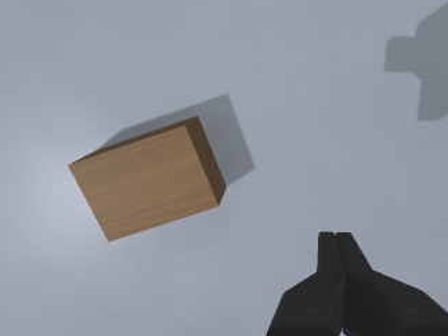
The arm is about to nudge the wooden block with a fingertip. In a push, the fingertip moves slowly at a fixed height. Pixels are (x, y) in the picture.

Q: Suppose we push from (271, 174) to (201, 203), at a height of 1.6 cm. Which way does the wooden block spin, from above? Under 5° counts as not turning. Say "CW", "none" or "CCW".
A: CW
